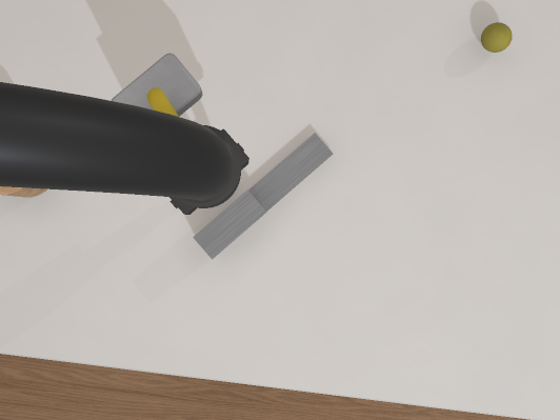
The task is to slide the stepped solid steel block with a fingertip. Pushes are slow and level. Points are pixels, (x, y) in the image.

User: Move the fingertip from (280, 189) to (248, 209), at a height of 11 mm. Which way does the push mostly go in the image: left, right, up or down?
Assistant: left

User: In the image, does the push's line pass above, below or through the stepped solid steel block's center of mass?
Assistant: Through it

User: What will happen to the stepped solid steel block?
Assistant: It slides along with almost no turn.
